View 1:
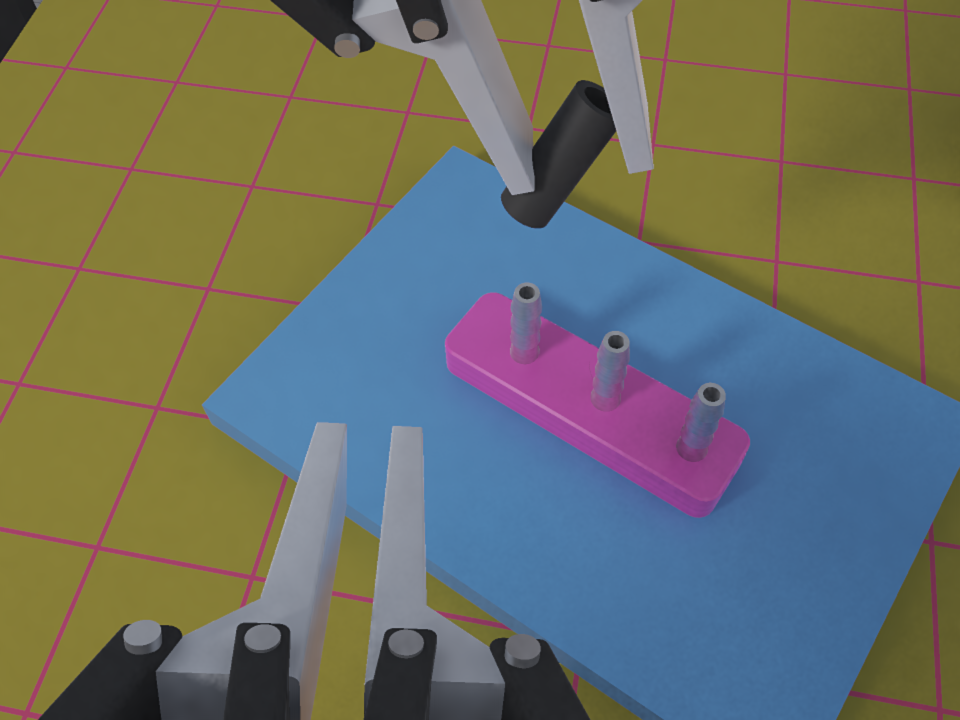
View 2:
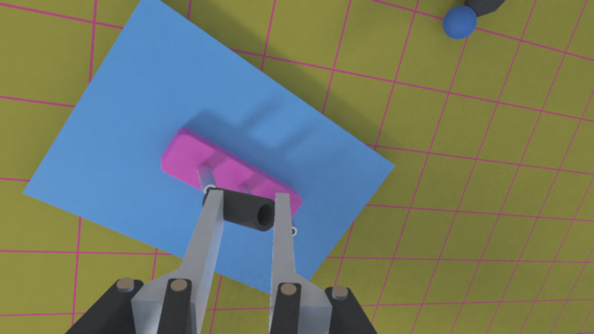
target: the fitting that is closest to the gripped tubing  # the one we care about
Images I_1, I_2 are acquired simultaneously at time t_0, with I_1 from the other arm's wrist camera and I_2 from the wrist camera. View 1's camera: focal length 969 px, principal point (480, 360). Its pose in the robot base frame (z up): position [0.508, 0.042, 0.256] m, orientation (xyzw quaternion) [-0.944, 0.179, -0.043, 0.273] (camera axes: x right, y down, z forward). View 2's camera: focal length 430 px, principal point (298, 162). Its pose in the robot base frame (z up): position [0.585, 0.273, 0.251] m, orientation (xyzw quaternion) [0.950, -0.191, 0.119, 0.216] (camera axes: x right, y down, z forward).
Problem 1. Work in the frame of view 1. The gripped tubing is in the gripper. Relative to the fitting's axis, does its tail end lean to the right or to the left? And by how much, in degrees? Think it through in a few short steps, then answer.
Leading end at (524, 209)
30 mm back along its center line: (592, 112)
If it were straight, that would be at (527, 116)
The difference has a component of 66.4 px to the right
At about 4.61 px/mm, that's 66.4 / 4.61 = 14.4 mm
Its tail end leans asin(14.4 / 30) = 29° that way, so its leading end points to the left
Answer: 29° right
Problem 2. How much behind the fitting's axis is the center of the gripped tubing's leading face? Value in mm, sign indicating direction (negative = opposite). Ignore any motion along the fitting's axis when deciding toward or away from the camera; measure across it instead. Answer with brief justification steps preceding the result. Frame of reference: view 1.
View 1: leading end at (524, 209), fitting at (527, 292)
View 2: leading end at (214, 201), fitting at (210, 190)
Let g be the gap along the axis, d the offset away from view 1's camera, and s the offset to the right in view 1
s ≈ -1.5 mm
In view 1 it looks 19.9 mm out along the axis: 0.59 g + 0.81 d = 19.9
In view 2 it looks 5.4 mm out along the axis: 0.44 g - 0.86 d + 0.24 s = 5.4
Solving: g = 25.2 mm, d = 6.2 mm
Answer: +6.2
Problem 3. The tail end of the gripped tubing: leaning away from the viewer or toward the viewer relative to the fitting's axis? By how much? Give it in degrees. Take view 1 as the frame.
14° away
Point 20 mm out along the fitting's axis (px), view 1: (529, 243)
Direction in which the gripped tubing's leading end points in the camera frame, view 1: [-0.48, 0.62, 0.63]
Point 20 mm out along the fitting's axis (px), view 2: (215, 208)
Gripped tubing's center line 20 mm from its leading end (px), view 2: (243, 209)
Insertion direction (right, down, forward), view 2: [-0.31, -0.37, 0.88]
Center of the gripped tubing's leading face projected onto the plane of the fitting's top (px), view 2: (207, 179)
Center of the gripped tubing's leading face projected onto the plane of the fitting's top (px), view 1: (522, 273)
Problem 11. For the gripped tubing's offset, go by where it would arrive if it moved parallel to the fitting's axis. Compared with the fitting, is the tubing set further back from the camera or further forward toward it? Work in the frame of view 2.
Further forward
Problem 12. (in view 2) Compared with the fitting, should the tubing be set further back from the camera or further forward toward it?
Further back
